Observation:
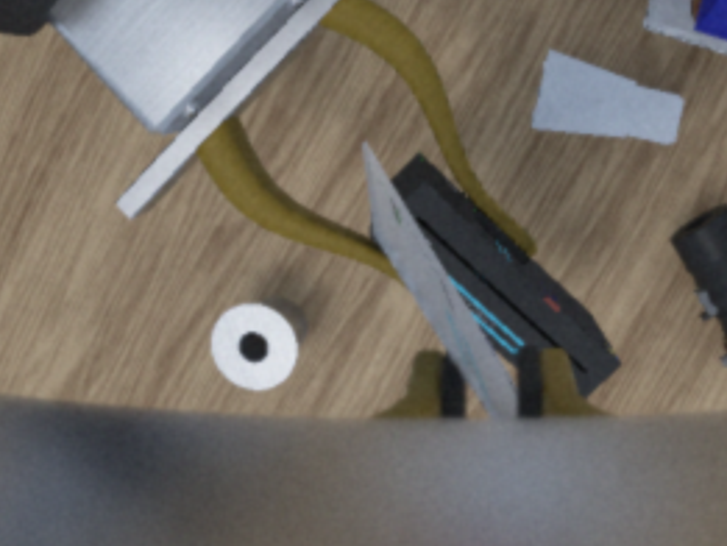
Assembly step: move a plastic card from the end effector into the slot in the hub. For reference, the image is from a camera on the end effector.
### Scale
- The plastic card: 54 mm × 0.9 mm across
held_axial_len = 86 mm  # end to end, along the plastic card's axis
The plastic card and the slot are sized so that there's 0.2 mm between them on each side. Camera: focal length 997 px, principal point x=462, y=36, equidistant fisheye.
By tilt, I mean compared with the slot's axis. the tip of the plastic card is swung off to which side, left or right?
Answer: left
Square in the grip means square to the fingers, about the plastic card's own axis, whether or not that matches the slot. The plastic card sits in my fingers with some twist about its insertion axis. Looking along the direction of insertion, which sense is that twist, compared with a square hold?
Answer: Counterclockwise
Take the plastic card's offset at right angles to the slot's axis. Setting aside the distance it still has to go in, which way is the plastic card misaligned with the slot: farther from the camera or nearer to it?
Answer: Nearer
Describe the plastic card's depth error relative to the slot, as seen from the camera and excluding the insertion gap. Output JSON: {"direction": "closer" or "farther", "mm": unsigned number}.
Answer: {"direction": "closer", "mm": 21.0}
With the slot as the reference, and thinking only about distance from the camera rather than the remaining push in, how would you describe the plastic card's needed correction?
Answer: Further from the camera
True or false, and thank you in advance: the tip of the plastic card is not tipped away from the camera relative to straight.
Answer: False
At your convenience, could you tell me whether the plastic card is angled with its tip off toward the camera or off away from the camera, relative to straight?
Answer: Away
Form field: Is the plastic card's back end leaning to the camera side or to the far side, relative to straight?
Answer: The back end leans 3° to the camera side.
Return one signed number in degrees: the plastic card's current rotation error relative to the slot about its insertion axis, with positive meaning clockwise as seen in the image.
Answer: 15
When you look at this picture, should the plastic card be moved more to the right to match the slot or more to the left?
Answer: right
